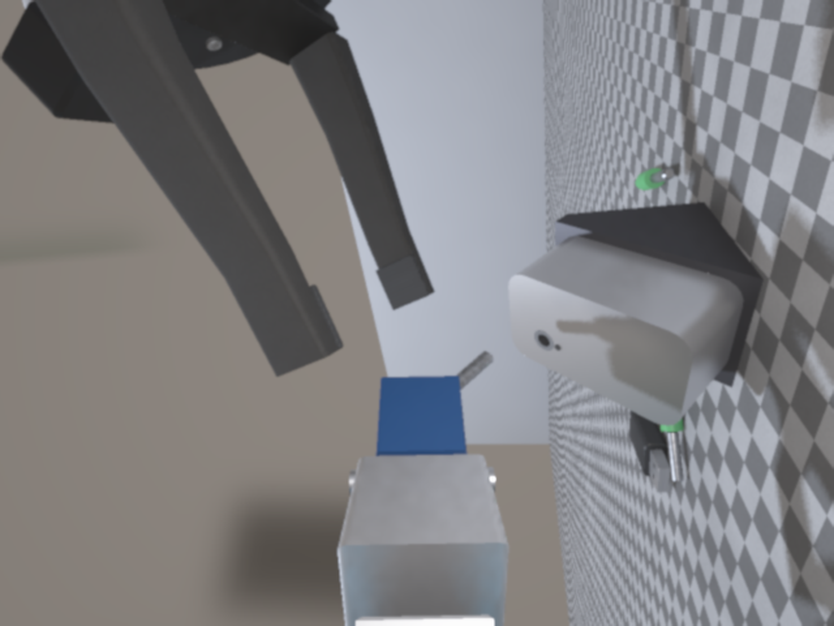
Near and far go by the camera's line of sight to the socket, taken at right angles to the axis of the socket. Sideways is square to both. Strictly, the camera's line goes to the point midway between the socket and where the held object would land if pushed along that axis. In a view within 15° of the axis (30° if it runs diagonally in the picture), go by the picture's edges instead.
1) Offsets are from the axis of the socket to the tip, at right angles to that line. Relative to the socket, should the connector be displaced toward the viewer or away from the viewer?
Toward the viewer
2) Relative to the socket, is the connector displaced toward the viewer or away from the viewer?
Away from the viewer
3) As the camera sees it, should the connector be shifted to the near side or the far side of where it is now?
the near side
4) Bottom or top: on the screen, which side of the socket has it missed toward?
top
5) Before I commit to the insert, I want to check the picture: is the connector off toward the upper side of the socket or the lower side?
It's off toward the upper side in the picture.
